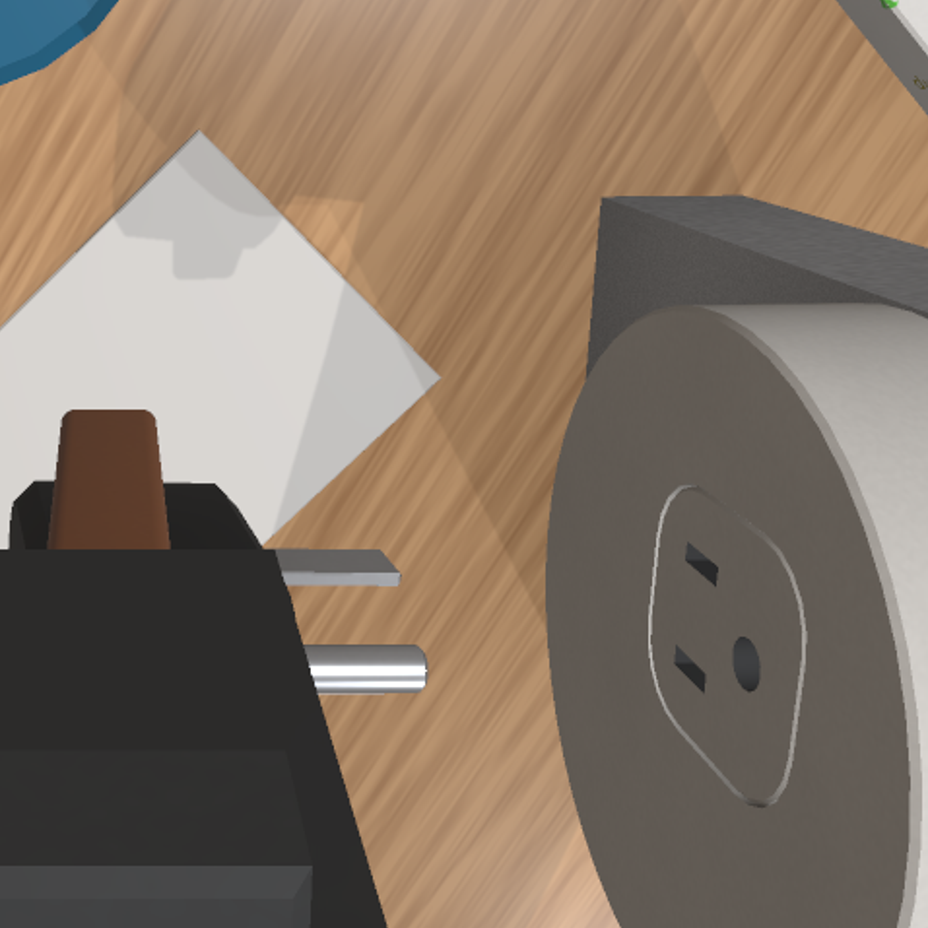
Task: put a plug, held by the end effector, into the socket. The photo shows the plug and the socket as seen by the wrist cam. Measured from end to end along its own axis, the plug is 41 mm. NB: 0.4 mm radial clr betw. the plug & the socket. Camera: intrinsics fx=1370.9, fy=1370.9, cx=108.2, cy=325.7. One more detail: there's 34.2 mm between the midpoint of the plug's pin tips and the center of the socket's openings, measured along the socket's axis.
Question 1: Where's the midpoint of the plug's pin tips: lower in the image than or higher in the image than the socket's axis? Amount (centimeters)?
higher, 0.05 cm
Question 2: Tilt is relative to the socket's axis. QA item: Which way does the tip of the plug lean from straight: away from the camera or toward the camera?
The tip leans 6° away from the camera.
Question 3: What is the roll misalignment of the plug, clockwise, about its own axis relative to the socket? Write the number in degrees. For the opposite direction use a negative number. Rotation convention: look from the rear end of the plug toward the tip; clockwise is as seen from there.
0
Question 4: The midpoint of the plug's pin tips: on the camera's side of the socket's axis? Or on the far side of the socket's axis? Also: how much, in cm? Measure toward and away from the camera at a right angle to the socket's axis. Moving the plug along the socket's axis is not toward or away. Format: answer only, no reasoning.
far side, 0.09 cm
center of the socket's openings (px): (718, 638)
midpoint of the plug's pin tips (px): (401, 642)
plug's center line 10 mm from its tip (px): (311, 642)
